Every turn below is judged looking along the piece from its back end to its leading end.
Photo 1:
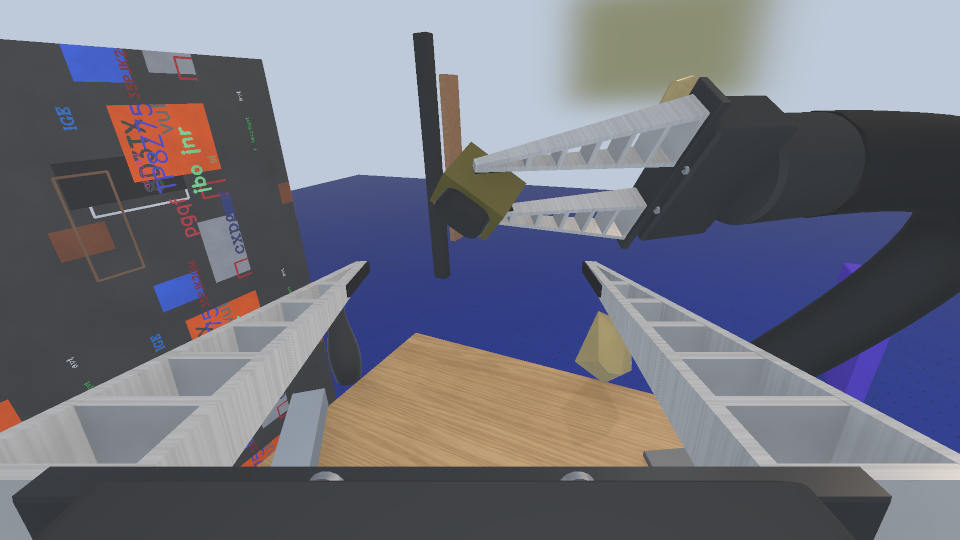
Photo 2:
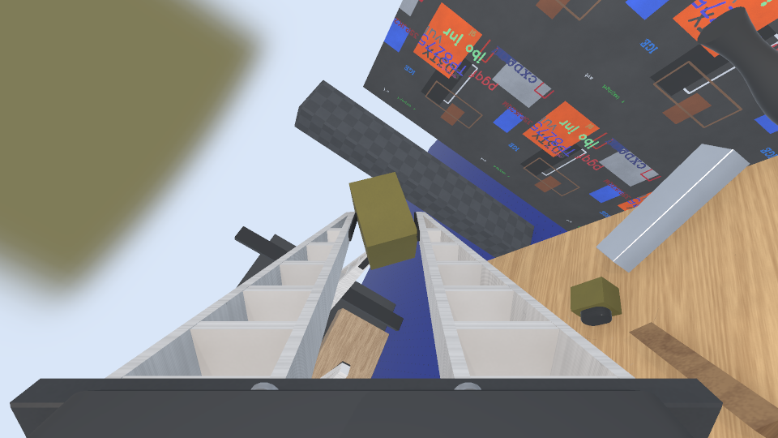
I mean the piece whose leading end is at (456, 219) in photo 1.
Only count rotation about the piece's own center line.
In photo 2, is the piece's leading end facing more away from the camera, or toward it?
Away
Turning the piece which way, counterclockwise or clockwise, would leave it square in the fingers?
Clockwise
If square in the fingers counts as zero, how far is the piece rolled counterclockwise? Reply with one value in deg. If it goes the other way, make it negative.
17
